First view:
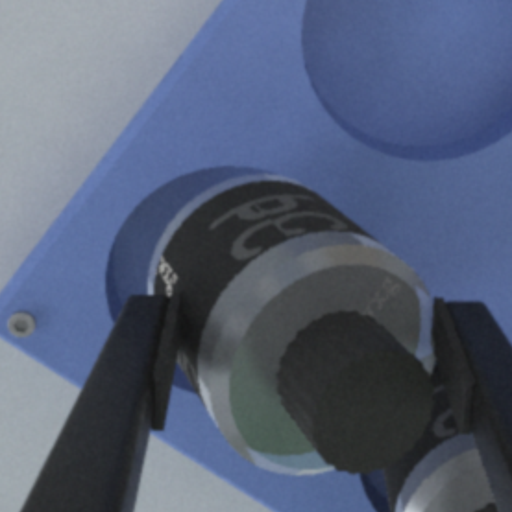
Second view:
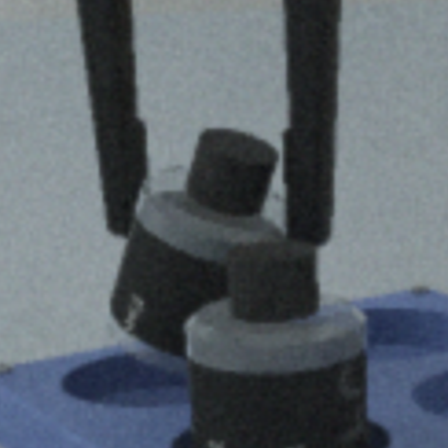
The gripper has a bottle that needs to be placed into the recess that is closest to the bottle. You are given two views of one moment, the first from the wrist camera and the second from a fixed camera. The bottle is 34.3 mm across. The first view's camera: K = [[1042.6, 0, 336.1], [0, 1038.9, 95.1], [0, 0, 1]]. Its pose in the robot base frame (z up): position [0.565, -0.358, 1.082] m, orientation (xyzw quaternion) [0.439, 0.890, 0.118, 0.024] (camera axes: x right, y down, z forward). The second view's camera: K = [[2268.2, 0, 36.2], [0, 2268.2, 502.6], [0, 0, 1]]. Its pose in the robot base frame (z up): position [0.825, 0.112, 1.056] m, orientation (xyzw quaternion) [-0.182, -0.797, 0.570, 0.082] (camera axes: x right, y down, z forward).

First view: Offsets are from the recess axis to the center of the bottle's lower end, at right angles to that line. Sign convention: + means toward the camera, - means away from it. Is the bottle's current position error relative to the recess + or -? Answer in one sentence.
The error is +.
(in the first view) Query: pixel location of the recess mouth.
(232, 285)
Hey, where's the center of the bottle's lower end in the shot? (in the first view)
(246, 269)
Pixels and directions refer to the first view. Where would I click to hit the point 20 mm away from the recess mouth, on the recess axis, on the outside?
(227, 338)
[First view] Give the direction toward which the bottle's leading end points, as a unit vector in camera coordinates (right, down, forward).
[-0.41, -0.23, 0.88]
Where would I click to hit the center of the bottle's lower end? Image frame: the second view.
(179, 344)
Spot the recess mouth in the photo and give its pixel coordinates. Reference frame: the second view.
(159, 376)
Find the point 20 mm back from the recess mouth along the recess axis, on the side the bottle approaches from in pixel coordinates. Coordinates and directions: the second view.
(153, 287)
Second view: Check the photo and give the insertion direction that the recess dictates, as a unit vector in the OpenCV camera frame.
[0.08, 0.94, 0.34]
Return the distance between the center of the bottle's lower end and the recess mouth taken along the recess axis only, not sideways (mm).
5.9
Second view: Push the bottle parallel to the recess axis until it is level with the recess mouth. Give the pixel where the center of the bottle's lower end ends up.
(181, 370)
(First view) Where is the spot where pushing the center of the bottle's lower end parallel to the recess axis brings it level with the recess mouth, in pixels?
(247, 255)
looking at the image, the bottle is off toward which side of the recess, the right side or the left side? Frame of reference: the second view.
the right side
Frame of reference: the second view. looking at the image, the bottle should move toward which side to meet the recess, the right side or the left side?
the left side
